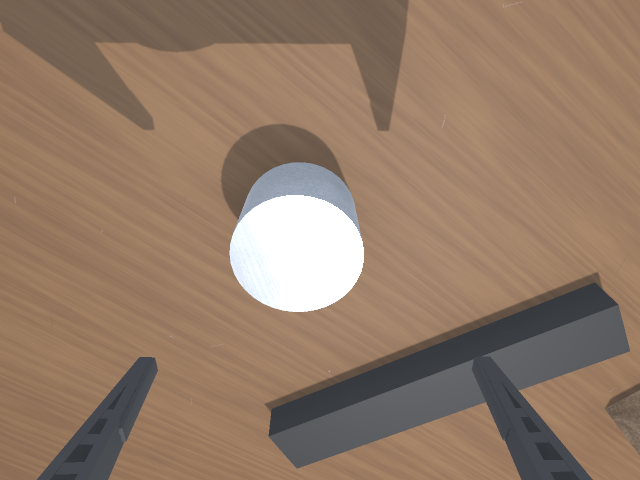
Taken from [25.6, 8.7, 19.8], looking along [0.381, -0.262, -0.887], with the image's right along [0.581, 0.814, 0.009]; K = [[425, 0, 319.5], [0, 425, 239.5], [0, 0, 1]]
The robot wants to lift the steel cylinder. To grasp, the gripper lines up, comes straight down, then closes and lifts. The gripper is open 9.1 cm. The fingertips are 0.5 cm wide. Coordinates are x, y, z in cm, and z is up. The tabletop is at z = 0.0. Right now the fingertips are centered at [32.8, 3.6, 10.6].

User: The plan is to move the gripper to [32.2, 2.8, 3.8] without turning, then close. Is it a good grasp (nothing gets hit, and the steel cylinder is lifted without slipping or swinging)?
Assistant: Yes

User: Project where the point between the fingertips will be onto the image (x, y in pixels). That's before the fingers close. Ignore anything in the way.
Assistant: [294, 249]
